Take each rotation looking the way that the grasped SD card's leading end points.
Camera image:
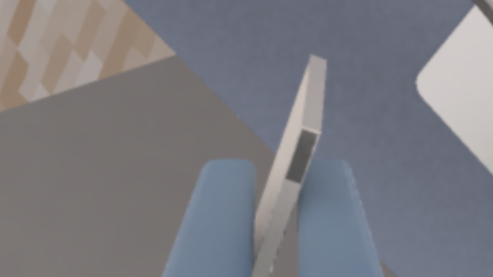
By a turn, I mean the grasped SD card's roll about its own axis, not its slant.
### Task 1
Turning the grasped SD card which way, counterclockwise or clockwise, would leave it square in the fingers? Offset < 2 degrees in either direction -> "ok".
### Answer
Counterclockwise
